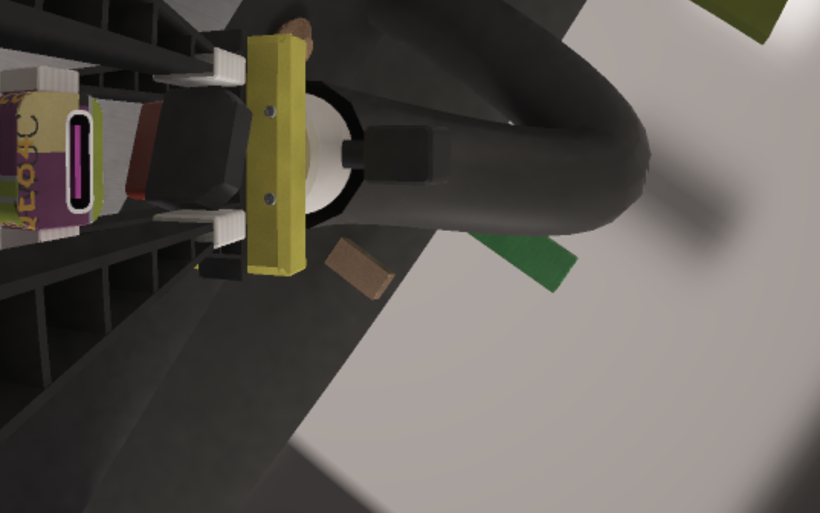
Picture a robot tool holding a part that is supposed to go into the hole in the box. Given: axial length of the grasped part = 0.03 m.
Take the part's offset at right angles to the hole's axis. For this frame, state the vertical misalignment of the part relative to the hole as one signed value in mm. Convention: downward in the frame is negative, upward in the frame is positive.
+2.9 mm
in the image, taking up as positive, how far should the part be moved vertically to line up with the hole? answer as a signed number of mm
-2.9 mm
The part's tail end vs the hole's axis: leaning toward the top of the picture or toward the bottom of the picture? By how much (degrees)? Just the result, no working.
2° up
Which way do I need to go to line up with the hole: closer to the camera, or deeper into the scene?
Closer to the camera.
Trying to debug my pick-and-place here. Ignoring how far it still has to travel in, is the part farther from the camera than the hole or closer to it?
Farther
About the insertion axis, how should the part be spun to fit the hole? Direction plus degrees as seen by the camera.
CCW 18°
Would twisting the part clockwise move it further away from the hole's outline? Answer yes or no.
Yes
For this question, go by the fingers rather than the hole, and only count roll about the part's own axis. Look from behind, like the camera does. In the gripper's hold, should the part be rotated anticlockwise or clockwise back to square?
It should be rotated anticlockwise by 18 degrees.
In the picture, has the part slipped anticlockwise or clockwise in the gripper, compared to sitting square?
clockwise
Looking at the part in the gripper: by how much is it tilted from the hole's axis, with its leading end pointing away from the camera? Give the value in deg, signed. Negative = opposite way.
-1
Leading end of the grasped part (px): (140, 150)
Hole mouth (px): (79, 161)
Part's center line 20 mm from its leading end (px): (202, 147)
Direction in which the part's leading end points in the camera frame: [-0.89, 0.02, 0.45]
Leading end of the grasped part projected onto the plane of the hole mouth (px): (90, 150)
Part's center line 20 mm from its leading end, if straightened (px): (201, 150)
